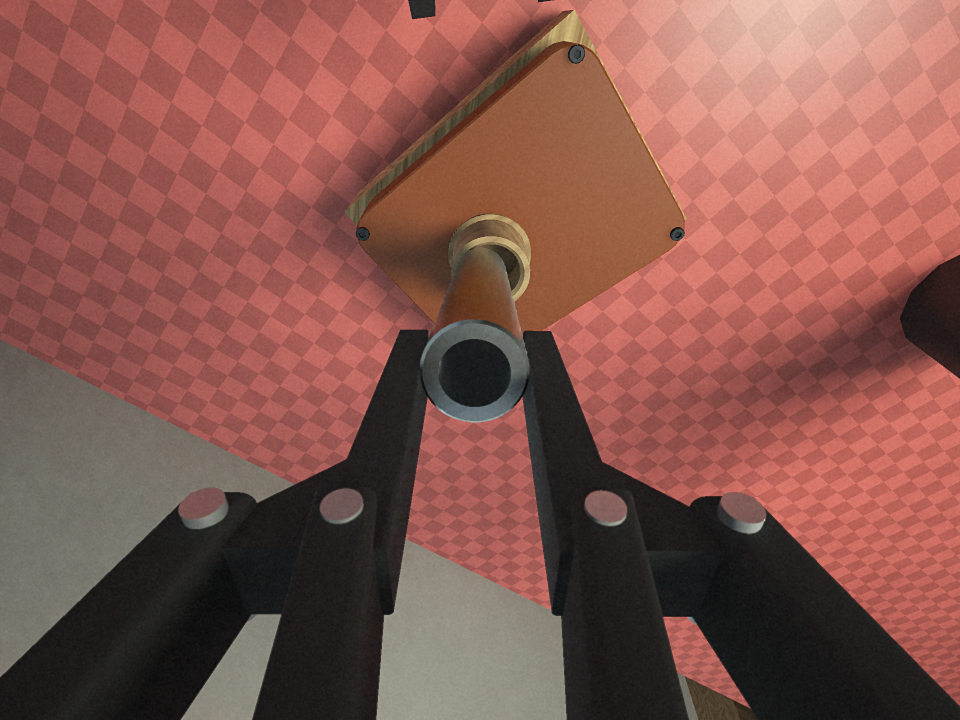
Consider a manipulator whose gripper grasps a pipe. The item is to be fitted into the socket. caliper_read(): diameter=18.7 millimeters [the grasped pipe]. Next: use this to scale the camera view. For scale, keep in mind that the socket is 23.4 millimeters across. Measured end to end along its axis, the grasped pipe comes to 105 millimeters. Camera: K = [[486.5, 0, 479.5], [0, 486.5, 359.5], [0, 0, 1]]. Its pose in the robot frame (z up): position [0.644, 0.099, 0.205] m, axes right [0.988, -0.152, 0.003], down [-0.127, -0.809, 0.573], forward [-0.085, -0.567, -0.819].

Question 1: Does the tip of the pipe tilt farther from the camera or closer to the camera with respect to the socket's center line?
Farther
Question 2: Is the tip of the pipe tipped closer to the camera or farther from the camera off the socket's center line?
Farther
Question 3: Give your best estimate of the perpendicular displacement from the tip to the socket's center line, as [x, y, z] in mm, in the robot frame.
[3.2, -4.1, 0.0]
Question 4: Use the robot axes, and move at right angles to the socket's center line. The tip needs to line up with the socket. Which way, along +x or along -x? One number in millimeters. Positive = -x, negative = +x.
-3.2
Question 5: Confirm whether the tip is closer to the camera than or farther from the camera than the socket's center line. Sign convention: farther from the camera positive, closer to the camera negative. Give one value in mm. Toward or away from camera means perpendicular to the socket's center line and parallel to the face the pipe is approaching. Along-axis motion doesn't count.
-3.7
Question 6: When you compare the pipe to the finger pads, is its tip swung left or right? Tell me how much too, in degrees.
1 degree right
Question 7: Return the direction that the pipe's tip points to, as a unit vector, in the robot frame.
[-0.03, -0.27, -0.96]
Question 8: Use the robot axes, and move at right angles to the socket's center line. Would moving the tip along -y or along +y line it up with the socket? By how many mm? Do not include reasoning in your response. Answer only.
4.1 mm -y
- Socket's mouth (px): [490, 274]
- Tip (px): [481, 273]
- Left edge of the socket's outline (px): [460, 275]
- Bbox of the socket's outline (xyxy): [460, 245, 520, 301]
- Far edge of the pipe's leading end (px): [481, 297]
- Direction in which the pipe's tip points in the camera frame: [0.01, -0.33, 0.94]
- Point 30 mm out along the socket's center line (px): [492, 312]
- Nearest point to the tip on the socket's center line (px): [491, 282]
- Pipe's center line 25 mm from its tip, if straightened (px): [481, 305]
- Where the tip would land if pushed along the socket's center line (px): [480, 265]
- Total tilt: 16 degrees
